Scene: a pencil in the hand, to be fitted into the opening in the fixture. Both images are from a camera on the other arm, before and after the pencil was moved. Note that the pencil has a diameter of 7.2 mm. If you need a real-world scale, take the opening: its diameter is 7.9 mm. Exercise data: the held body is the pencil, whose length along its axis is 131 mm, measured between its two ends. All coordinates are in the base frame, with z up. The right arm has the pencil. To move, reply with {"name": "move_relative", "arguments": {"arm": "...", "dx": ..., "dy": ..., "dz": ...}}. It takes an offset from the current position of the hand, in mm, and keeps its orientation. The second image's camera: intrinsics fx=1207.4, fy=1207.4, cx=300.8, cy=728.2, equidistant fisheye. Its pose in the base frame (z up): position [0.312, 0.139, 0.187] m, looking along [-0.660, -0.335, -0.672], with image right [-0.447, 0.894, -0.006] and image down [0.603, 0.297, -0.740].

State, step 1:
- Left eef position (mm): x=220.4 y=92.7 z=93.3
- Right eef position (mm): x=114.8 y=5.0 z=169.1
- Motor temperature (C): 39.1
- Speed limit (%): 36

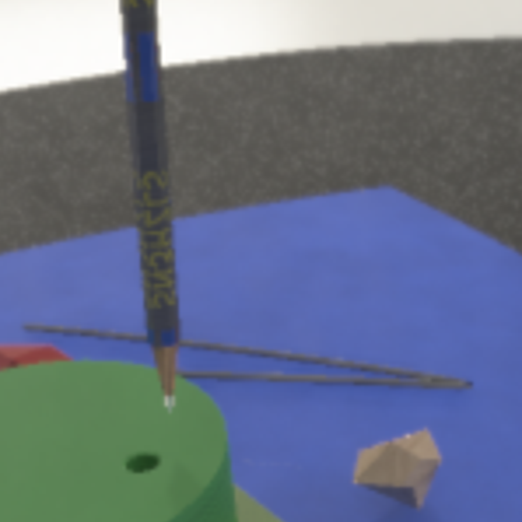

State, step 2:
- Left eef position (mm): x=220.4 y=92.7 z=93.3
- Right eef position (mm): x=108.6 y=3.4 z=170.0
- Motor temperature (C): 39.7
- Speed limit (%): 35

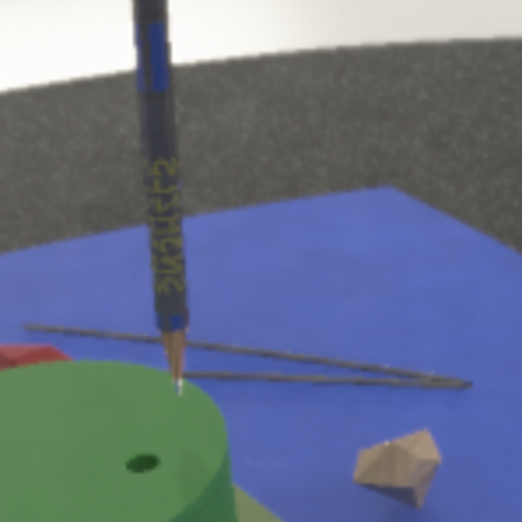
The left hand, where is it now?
x=220.4 y=92.7 z=93.3
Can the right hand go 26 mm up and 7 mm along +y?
{"name": "move_relative", "arguments": {"arm": "right", "dx": 0.0, "dy": 7.0, "dz": 26.0}}
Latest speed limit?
35%
